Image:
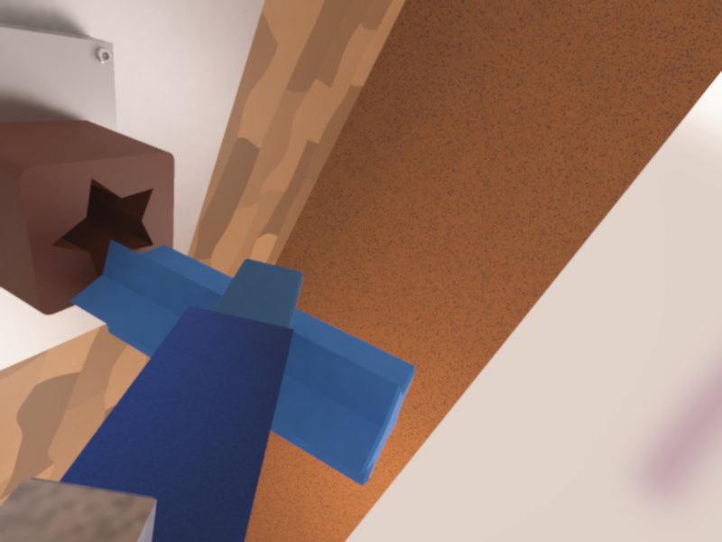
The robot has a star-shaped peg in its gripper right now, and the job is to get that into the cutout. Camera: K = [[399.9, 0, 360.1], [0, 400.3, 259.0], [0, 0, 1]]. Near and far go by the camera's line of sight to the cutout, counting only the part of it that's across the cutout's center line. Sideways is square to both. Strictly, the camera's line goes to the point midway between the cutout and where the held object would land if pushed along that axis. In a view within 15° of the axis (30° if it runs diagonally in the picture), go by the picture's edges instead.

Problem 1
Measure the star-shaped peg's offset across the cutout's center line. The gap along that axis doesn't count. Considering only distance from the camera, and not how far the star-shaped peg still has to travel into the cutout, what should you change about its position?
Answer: Move it closer to the camera
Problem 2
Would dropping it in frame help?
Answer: No
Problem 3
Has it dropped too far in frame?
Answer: Yes
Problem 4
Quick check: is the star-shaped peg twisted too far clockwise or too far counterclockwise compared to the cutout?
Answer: clockwise
